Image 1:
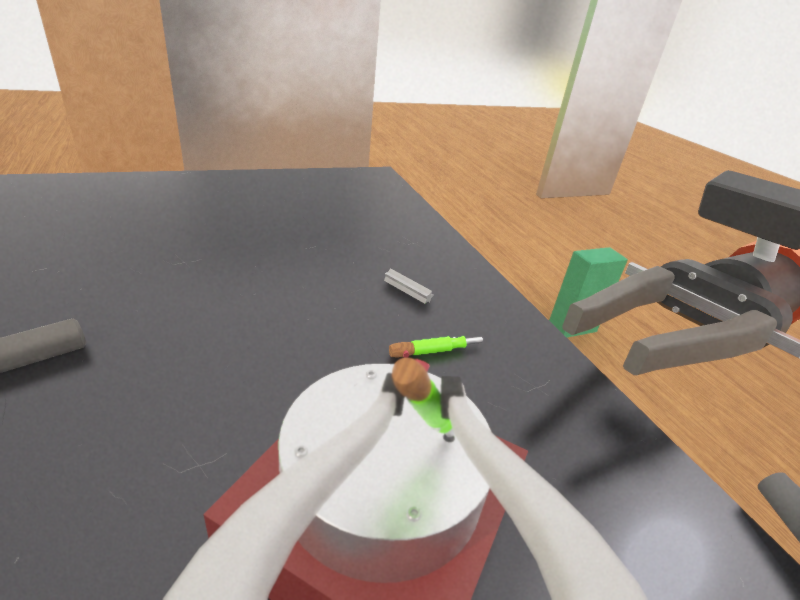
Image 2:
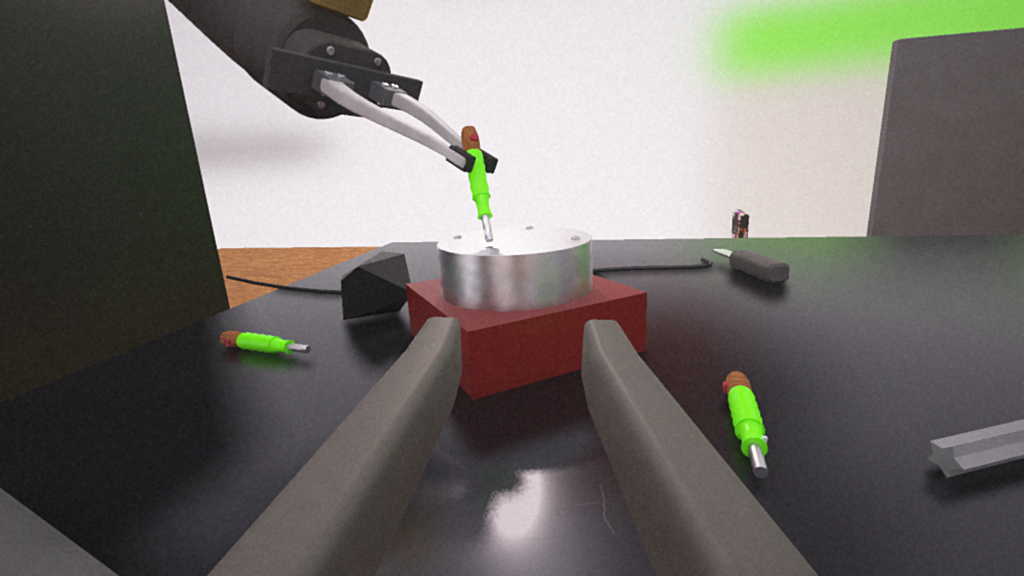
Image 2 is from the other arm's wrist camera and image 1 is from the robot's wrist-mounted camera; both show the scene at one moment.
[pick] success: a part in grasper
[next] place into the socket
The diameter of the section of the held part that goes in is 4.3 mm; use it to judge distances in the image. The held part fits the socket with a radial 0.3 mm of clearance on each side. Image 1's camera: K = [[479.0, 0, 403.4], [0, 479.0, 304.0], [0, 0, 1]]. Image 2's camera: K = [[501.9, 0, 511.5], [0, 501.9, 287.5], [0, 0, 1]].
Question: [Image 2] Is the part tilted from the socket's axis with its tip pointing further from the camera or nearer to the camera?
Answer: nearer
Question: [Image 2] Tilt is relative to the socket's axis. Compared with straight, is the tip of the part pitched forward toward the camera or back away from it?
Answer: The tip is pitched forward toward the camera.
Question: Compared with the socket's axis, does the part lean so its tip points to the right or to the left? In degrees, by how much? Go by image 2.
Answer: 6° right
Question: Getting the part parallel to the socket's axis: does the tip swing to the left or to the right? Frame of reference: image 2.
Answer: left
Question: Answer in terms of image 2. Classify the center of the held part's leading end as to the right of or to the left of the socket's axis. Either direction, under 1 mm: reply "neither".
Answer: neither
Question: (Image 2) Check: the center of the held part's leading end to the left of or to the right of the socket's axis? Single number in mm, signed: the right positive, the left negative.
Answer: +0.3
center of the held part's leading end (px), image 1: [450, 431]
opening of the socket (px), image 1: [448, 437]
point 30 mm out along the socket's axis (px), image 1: [462, 381]
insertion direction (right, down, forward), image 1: [-0.11, 0.82, 0.56]
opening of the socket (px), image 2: [489, 247]
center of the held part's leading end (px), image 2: [489, 240]
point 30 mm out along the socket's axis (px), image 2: [485, 186]
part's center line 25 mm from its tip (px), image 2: [481, 196]
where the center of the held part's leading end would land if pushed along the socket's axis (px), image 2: [490, 247]
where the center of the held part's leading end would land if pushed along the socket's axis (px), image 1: [448, 436]
